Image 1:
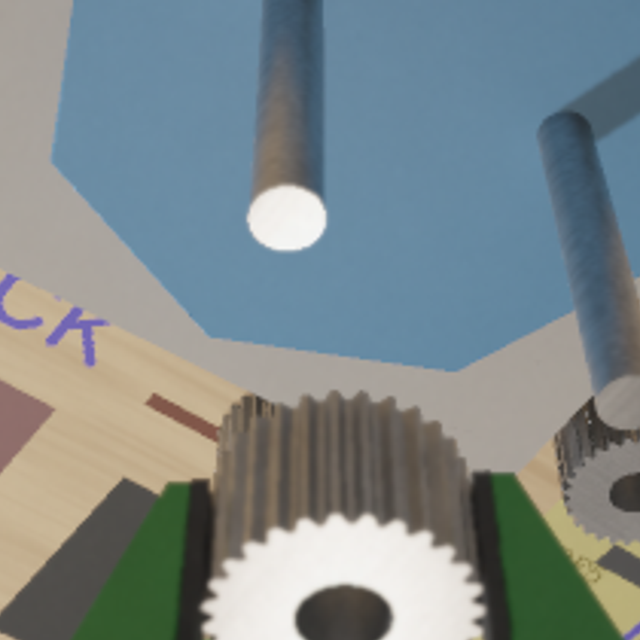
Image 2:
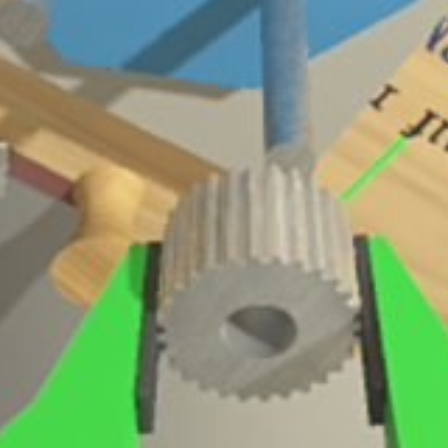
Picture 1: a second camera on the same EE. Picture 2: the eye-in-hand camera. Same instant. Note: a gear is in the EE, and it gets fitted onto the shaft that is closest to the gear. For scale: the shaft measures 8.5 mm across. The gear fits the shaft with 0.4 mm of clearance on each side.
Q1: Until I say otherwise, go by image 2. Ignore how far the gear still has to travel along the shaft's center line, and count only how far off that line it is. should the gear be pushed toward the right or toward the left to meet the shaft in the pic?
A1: toward the right

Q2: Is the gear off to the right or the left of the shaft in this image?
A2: The left

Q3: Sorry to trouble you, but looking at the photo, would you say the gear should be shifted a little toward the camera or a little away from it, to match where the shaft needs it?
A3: away
